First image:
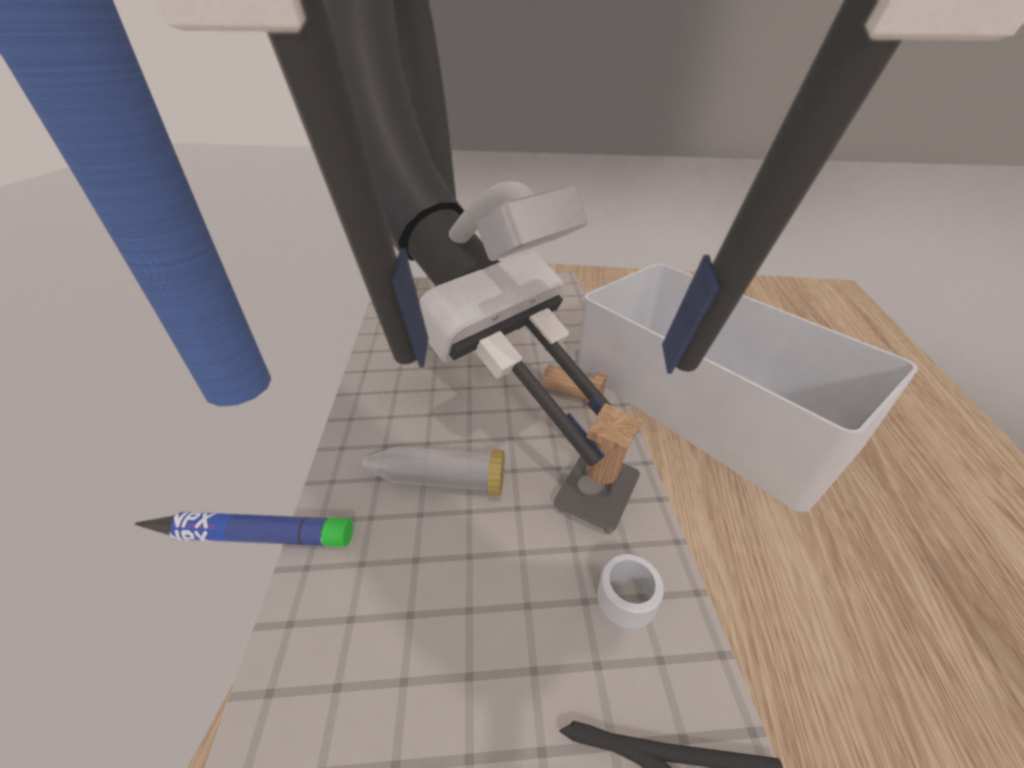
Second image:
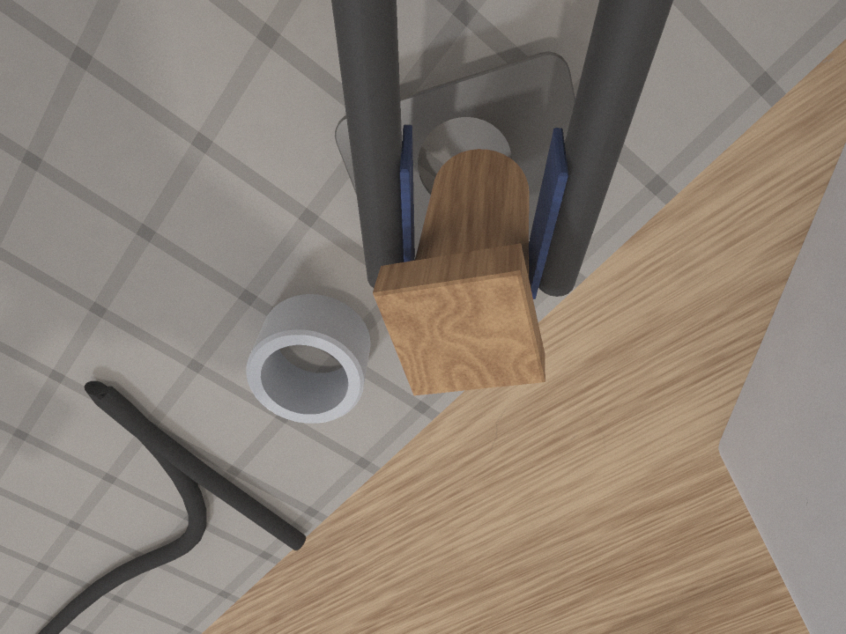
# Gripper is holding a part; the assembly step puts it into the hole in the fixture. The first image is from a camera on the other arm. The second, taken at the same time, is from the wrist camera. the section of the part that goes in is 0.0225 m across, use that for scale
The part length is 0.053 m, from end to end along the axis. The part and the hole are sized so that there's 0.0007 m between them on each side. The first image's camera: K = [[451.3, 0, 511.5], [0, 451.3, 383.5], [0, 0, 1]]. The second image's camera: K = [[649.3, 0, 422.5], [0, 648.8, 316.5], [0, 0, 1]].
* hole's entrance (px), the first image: [594, 484]
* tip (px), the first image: [602, 469]
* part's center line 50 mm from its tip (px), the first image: [615, 426]
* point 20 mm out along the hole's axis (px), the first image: [598, 466]
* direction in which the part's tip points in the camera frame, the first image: [0.00, 0.67, 0.75]
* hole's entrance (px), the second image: [464, 164]
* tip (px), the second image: [480, 193]
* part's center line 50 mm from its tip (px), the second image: [462, 331]
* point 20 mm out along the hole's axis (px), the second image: [466, 194]
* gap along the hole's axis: 15 mm
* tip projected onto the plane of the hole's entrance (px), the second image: [477, 171]
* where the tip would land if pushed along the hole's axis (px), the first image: [599, 483]
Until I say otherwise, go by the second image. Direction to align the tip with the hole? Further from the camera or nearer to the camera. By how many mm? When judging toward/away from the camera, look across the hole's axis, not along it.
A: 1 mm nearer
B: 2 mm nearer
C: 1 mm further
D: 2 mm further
B
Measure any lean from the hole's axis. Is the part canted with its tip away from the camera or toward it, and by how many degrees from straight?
Tip toward the camera, 6.3°
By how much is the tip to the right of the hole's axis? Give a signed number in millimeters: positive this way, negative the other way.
3
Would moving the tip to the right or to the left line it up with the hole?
left
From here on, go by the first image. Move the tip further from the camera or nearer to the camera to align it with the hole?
nearer
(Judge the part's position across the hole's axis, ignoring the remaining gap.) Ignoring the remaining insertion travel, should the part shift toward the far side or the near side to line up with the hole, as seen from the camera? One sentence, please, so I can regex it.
It should shift toward the near side.
